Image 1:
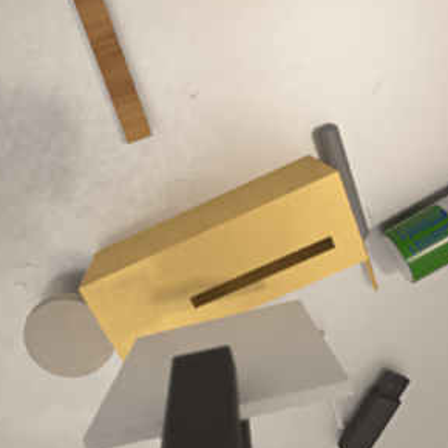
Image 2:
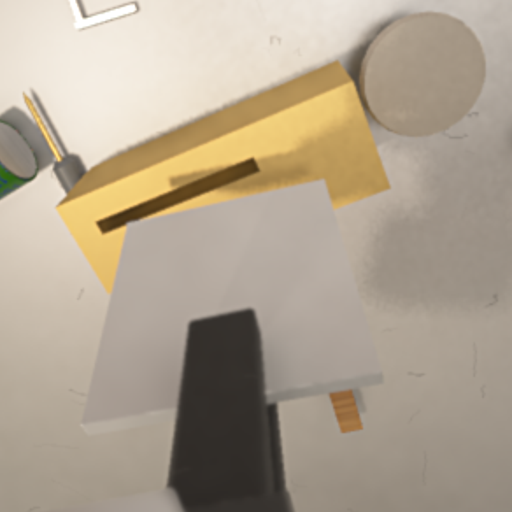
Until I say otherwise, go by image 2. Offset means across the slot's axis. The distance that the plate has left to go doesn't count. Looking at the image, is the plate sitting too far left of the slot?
No
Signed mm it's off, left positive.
-14.9 mm
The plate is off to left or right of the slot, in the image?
Right
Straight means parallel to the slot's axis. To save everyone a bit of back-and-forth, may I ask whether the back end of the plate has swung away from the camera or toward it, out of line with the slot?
Away
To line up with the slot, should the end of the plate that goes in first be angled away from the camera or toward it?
away
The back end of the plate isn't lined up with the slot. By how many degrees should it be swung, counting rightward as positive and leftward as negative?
-7.7°
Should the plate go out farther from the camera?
Yes
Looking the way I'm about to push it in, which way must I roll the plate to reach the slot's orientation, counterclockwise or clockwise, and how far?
Counterclockwise, 10.3°.
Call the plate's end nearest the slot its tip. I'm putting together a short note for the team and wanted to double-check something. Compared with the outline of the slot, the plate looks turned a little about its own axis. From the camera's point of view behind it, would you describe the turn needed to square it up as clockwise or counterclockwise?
Counterclockwise
